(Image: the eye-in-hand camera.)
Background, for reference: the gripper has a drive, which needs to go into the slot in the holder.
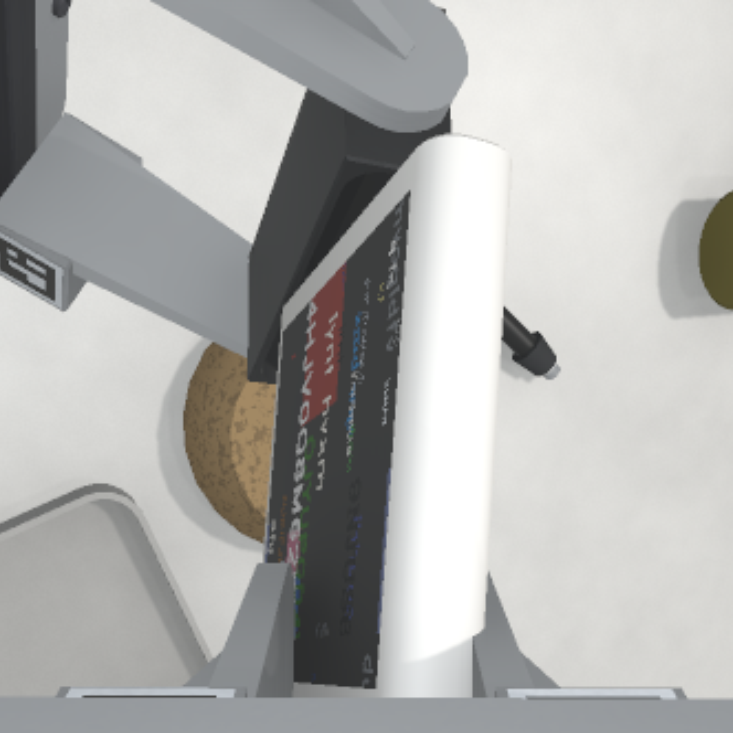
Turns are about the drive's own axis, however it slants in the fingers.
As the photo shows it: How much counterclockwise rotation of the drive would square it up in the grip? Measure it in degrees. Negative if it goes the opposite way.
21
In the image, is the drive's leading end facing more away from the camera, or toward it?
away
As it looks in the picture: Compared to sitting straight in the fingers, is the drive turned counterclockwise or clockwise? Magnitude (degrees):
clockwise, 21 deg
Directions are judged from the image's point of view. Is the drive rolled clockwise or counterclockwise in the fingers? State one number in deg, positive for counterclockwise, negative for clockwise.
-21
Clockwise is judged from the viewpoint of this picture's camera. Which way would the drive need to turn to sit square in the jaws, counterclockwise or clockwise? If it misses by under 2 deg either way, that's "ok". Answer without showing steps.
counterclockwise
